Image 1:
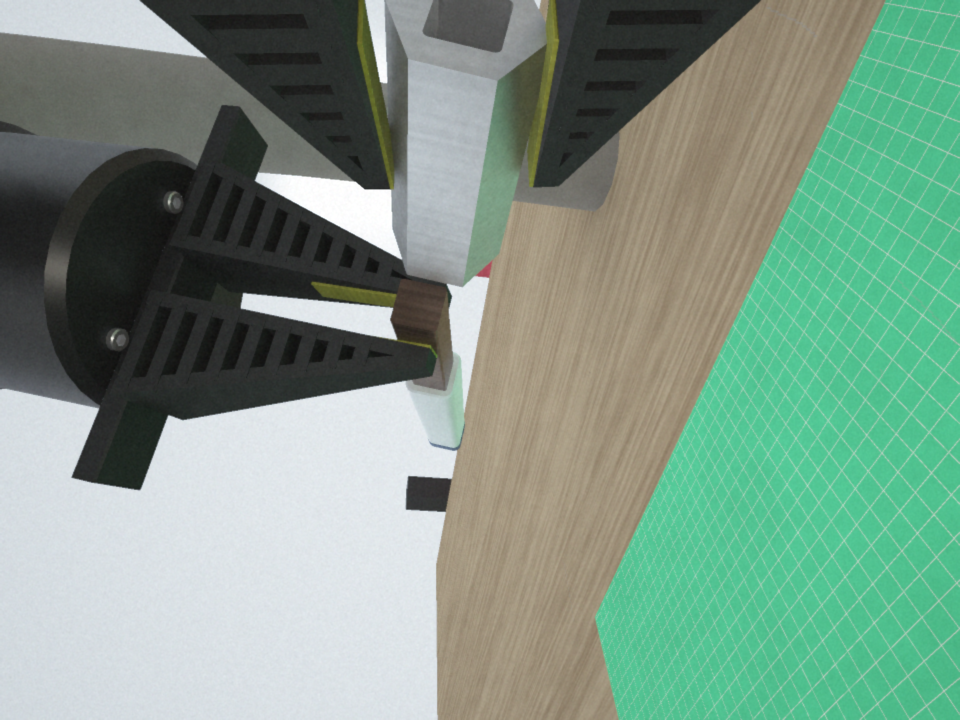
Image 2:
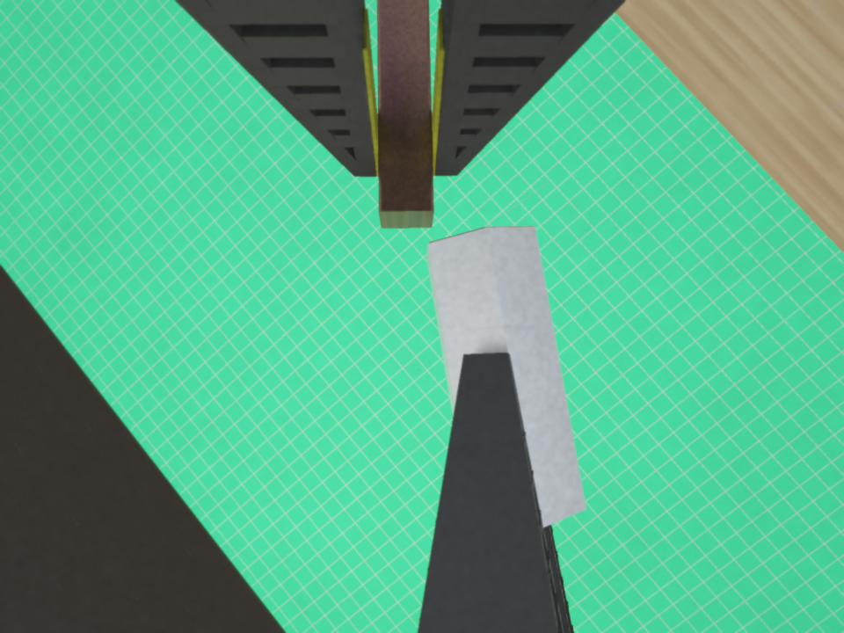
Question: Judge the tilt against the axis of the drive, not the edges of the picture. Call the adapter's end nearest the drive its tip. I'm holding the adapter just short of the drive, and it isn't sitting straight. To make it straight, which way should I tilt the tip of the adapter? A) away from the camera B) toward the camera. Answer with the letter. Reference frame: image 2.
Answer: A
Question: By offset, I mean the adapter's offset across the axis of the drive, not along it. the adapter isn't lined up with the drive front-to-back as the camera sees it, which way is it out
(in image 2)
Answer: back, away from the camera
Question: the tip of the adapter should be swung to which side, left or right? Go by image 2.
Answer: right
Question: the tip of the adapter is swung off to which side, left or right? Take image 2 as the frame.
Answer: left
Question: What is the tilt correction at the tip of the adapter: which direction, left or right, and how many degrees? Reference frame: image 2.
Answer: Right, 8°
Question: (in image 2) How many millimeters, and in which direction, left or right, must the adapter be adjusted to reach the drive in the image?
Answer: 12.7 mm, left
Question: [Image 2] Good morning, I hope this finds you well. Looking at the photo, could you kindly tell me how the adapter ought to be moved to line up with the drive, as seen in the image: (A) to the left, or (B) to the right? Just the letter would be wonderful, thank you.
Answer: A
